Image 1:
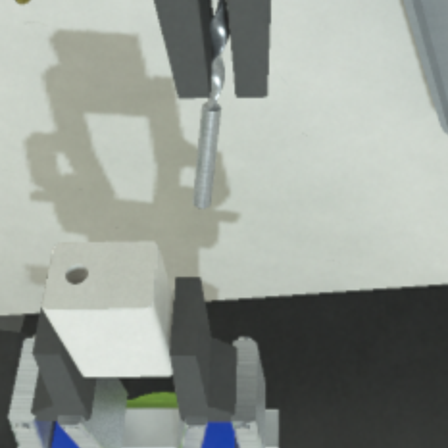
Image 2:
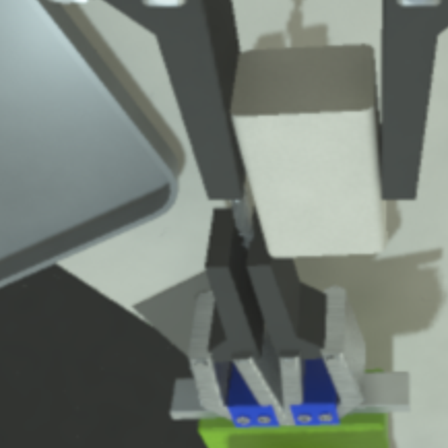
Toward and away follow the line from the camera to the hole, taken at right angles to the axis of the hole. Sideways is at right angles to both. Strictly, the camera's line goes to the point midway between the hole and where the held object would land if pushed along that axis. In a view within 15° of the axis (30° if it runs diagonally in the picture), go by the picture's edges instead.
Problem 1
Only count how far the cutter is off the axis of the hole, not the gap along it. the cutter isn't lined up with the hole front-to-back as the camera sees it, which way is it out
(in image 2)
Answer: back, away from the camera
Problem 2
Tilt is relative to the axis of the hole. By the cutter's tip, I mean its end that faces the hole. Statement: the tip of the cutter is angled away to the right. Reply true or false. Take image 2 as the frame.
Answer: true
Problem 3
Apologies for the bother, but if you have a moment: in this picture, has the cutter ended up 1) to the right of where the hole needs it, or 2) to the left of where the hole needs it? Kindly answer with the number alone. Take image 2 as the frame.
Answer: 2
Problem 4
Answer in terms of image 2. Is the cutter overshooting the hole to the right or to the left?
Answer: left
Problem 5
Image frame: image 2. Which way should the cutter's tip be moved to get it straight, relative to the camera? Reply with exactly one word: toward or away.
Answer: away
